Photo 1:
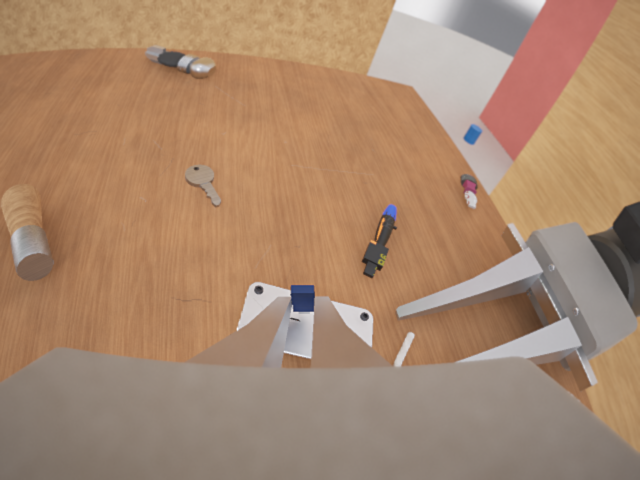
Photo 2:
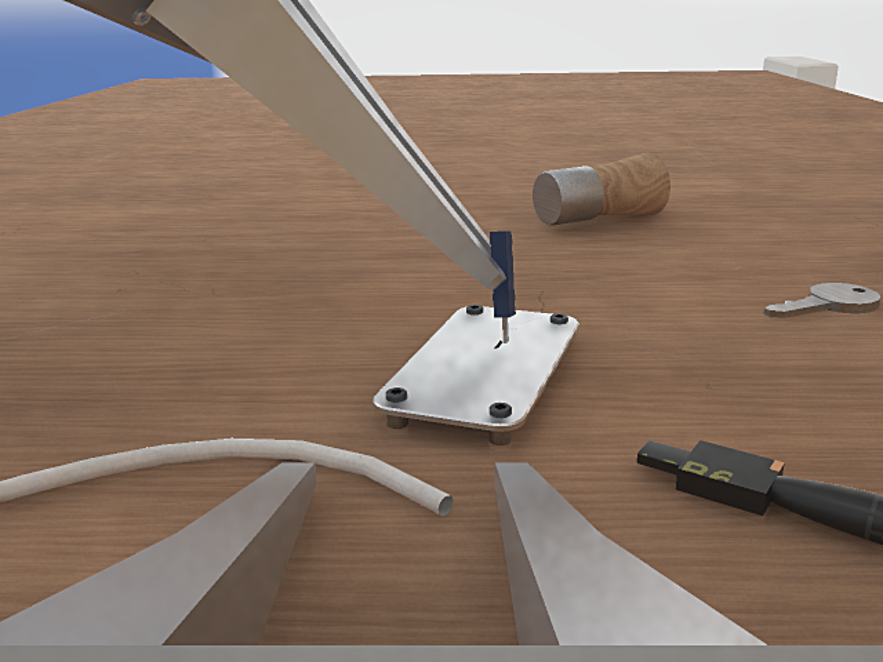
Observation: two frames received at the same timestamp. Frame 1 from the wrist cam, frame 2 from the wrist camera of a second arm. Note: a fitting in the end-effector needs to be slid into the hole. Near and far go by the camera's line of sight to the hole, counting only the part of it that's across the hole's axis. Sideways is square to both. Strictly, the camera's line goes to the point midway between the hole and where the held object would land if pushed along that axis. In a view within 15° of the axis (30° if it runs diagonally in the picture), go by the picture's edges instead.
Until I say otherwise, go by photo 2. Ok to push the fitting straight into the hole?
Not yet. Swing the fitting's top 4° right and 16° towards the camera, pivoting on its tip. Roll it 8° clockwise, as seen from its top. Move the fitting 1.9 mm left and 4.7 mm away from the camera. Then push it straight in.

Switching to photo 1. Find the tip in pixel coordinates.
x=304, y=313

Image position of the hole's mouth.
x=294, y=319

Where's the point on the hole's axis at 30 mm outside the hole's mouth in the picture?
x=309, y=288

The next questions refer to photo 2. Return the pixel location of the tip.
x=506, y=342

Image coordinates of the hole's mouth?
x=498, y=344

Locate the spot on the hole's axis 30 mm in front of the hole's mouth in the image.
x=499, y=232

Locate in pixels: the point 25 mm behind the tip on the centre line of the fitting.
x=501, y=243

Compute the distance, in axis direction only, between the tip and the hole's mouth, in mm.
2.7 mm

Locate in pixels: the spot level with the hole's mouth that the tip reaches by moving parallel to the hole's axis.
x=506, y=351

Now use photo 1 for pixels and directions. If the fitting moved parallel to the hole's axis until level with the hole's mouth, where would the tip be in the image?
x=303, y=315

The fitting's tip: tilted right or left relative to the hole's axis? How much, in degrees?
right, 12°

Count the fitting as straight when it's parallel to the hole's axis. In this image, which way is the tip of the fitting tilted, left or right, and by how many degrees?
Right, 12 degrees
